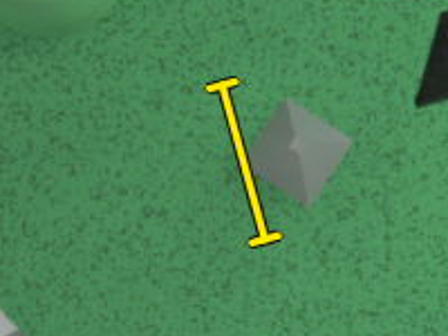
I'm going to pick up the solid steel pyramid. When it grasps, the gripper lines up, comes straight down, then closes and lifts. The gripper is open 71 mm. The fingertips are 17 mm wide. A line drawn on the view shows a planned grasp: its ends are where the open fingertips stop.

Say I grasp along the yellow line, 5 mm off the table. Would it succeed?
No
